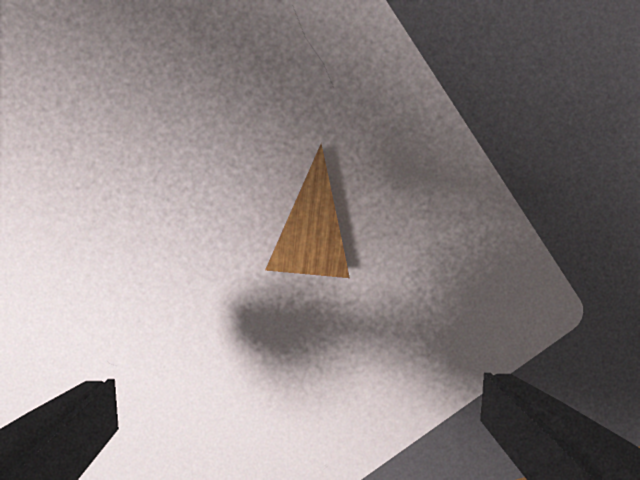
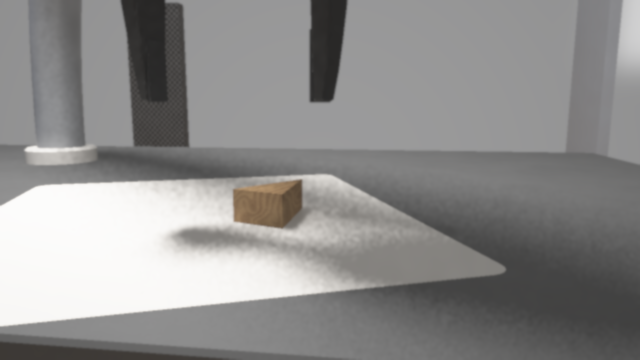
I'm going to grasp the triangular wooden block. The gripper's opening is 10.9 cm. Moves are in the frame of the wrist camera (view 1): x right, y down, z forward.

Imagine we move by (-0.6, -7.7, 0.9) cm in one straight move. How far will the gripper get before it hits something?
All the way

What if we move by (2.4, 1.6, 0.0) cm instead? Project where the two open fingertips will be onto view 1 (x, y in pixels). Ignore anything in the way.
(201, 457) and (560, 447)

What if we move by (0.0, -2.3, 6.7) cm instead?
(200, 290) and (417, 289)

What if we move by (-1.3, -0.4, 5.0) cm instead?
(157, 339) and (399, 336)
